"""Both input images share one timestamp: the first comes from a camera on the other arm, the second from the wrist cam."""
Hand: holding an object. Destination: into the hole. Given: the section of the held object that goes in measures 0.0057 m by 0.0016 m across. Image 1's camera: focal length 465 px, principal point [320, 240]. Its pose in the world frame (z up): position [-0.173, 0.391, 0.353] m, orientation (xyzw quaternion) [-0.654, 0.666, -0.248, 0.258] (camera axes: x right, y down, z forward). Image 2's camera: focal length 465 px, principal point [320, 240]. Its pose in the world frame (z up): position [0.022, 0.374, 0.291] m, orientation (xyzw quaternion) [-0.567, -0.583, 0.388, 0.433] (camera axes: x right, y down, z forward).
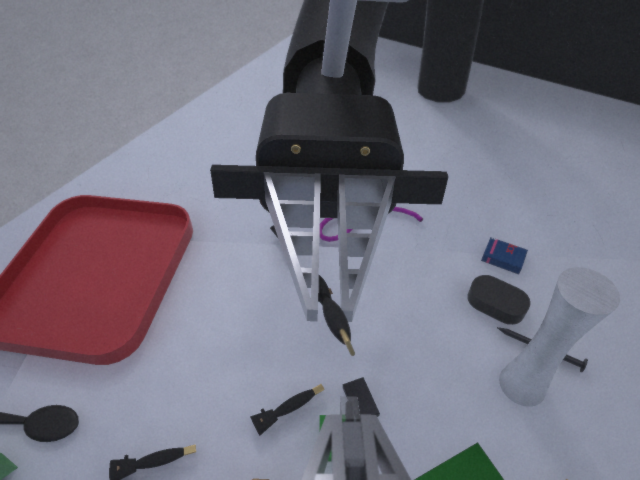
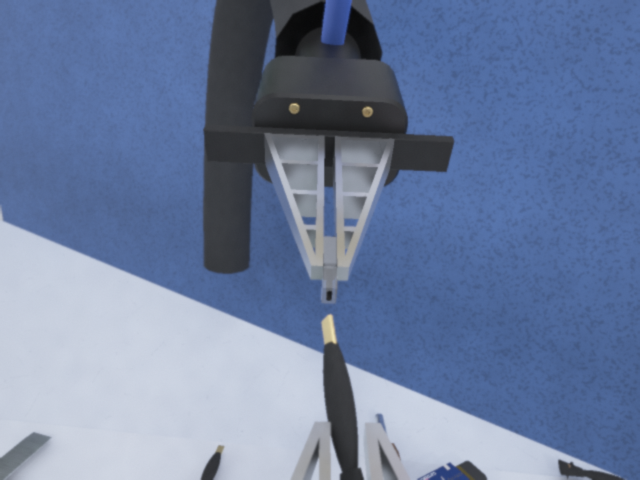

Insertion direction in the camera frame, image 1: [0.00, 0.32, -0.95]
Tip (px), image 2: [326, 318]
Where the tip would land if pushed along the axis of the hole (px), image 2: [327, 277]
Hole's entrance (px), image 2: [329, 295]

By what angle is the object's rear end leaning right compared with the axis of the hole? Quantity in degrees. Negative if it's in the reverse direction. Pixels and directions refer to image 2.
8

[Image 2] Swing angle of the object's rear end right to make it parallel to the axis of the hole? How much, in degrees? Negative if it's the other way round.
-8

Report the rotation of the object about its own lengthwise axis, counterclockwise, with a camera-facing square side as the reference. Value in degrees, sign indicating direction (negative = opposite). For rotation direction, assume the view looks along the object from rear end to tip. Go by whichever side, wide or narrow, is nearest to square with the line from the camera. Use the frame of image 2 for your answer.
-29

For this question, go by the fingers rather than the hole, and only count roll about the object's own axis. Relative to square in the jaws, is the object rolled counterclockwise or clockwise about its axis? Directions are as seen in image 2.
Clockwise
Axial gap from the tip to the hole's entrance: 15.4 mm
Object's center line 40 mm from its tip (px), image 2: [348, 464]
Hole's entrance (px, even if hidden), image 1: [348, 409]

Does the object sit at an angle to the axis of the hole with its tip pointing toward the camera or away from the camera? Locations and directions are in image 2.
Toward

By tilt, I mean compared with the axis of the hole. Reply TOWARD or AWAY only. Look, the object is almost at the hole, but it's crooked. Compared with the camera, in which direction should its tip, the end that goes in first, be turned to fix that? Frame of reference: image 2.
AWAY
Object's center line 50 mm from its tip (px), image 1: [324, 296]

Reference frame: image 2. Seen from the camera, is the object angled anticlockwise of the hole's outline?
No

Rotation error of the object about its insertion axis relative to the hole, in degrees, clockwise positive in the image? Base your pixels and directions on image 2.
+22
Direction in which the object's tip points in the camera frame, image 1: [0.15, 0.20, -0.97]

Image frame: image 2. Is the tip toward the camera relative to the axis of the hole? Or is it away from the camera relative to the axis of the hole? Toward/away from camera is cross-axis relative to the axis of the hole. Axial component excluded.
Toward

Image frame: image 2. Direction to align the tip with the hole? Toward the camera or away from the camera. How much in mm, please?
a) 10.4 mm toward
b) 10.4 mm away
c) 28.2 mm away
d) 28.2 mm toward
b
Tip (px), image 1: [350, 348]
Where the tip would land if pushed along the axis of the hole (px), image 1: [354, 378]
